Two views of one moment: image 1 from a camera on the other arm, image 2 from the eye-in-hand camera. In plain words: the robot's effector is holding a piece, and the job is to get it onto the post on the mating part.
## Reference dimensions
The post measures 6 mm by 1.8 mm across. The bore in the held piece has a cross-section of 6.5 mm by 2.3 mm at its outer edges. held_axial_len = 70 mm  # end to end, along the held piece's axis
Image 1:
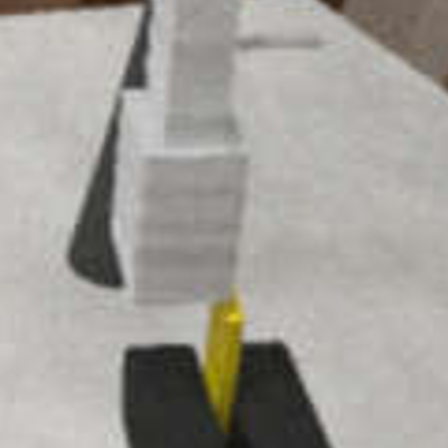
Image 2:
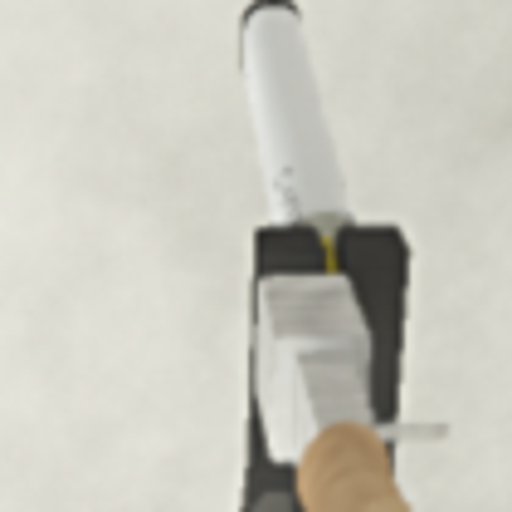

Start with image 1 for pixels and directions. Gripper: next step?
Swing the piece's back end 6° toward the viewer, pivoting on its leading end. Shift the piece 6 mm to the right and 2 mm toward the viewer. Then slide it straight on.
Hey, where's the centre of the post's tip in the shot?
x=229, y=295
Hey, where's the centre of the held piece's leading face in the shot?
x=168, y=265
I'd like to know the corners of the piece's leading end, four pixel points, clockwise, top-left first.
x=110, y=229, x=203, y=228, x=232, y=304, x=130, y=306
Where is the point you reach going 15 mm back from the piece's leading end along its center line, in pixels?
x=183, y=119
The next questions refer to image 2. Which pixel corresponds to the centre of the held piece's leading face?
x=300, y=334
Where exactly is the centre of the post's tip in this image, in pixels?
x=344, y=359
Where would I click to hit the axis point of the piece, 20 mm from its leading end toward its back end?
x=328, y=424
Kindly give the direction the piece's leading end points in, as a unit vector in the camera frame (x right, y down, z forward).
[-0.01, -0.49, 0.87]
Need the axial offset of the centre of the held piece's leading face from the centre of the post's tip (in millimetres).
1 mm
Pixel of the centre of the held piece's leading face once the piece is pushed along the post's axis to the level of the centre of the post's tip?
x=299, y=329
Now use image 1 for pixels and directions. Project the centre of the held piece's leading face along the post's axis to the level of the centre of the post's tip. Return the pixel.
x=168, y=272
